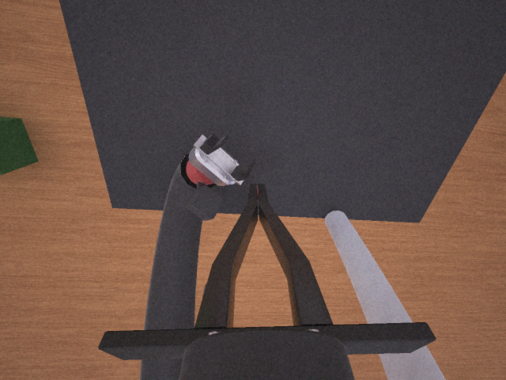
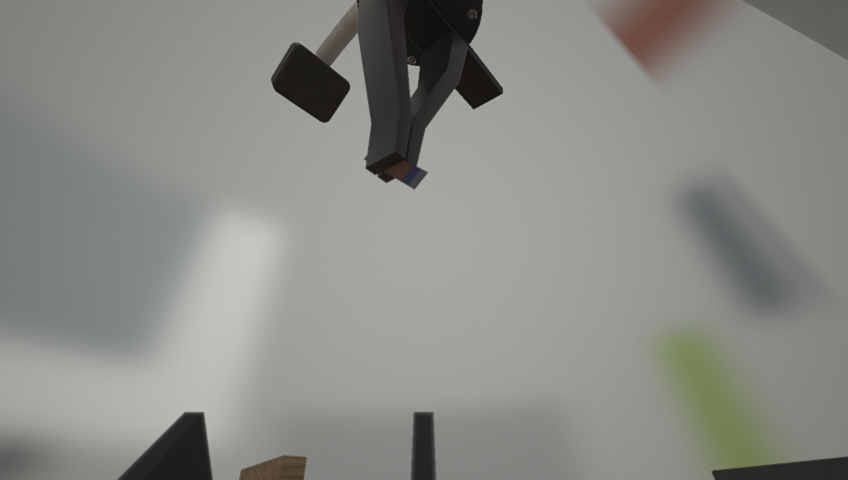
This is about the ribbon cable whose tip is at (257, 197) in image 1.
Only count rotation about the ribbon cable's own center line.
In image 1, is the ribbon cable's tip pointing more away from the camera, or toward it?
Away
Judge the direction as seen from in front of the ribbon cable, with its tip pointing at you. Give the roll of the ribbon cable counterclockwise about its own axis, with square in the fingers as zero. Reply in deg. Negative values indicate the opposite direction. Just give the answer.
-5
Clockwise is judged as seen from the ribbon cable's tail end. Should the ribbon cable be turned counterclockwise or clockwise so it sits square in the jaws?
Clockwise
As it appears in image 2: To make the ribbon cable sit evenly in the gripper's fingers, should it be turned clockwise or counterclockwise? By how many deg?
Counterclockwise, 5°
